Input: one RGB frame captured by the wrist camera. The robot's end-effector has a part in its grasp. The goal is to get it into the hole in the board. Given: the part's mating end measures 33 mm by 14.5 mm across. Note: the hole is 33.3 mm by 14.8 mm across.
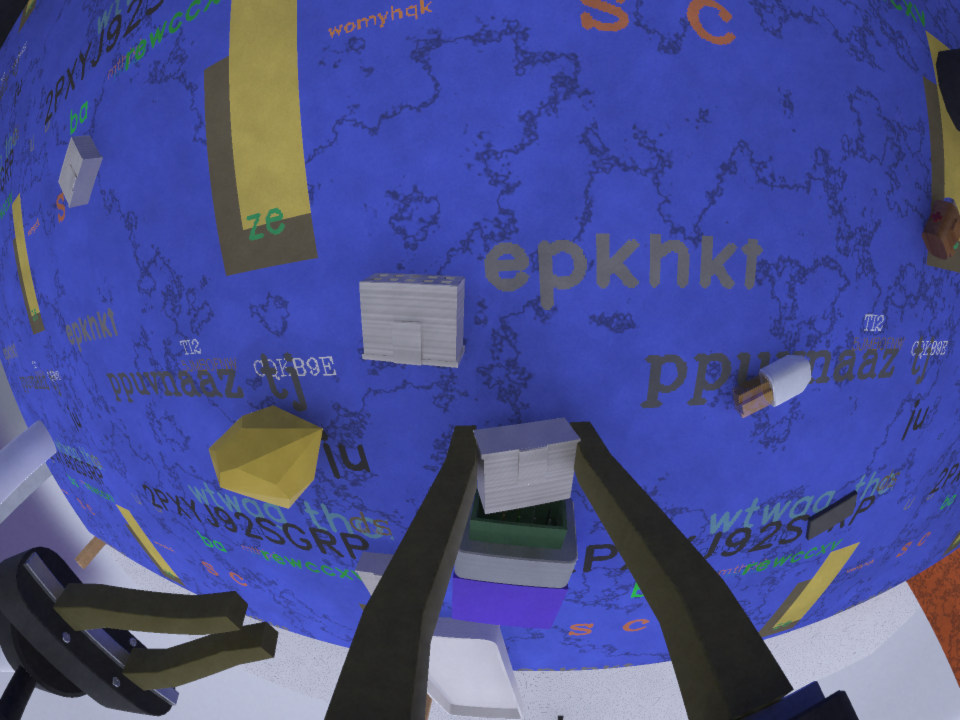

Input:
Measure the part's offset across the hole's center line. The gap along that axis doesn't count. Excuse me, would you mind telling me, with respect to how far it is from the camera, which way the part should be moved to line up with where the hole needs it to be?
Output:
Nearer the camera
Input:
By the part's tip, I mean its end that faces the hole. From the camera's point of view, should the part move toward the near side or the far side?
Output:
Toward the near side.
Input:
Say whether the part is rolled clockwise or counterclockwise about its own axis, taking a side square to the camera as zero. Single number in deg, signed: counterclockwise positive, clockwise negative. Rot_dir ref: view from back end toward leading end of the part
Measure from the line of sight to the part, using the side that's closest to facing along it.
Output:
19
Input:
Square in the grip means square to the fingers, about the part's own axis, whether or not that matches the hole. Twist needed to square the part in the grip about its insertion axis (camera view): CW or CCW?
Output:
CW
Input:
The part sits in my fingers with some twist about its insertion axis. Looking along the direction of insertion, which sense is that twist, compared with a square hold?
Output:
Counterclockwise
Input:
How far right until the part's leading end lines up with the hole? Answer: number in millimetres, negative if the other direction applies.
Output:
0
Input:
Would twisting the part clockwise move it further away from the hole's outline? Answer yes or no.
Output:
No
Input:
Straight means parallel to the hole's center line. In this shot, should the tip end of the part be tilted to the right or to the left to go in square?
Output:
It should be tilted to the left.
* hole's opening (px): (520, 508)
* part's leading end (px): (523, 494)
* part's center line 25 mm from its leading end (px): (525, 441)
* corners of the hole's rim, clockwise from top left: (479, 490), (561, 499), (563, 526), (475, 517)
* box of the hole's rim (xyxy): [475, 490, 563, 526]
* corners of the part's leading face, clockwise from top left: (477, 489), (556, 475), (570, 498), (485, 514)
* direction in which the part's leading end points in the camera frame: [0.02, 0.92, 0.39]
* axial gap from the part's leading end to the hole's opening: 5 mm
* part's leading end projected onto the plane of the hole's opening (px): (521, 503)
